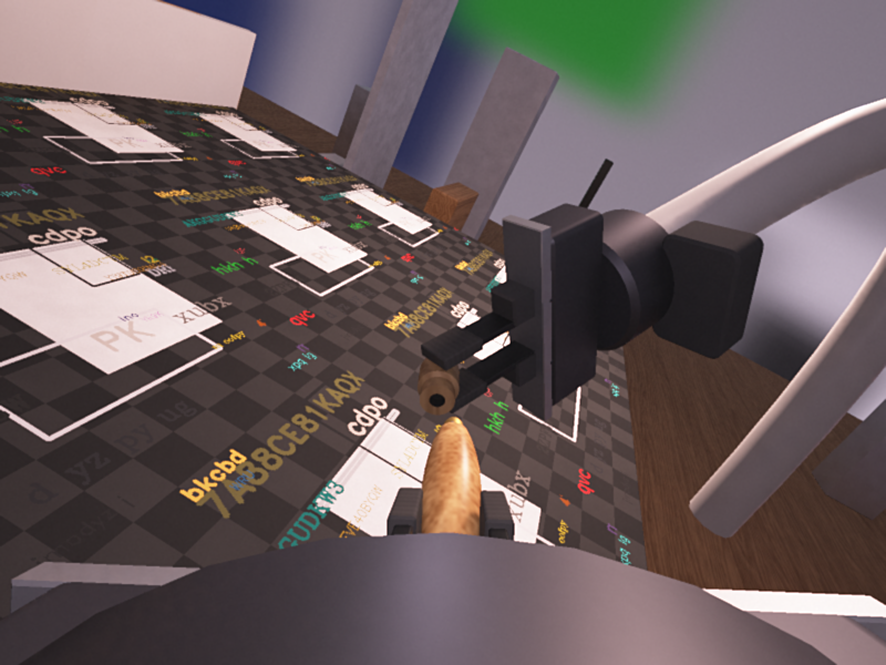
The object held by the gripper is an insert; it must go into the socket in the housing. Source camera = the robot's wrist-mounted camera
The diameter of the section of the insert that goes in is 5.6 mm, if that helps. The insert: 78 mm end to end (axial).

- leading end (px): [453, 422]
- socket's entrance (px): [437, 400]
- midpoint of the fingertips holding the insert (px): [450, 525]
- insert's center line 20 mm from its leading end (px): [451, 470]
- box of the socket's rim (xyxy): [429, 393, 445, 407]
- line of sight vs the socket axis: 35°
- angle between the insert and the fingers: 29°
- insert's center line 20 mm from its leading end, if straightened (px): [451, 470]
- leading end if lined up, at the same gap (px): [430, 489]
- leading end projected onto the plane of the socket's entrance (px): [455, 342]
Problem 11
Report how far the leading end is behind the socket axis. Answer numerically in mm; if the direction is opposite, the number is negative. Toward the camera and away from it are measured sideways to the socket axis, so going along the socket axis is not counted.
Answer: -26.1
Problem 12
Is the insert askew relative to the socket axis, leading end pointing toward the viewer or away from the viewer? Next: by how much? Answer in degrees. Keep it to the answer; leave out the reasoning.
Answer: 0°
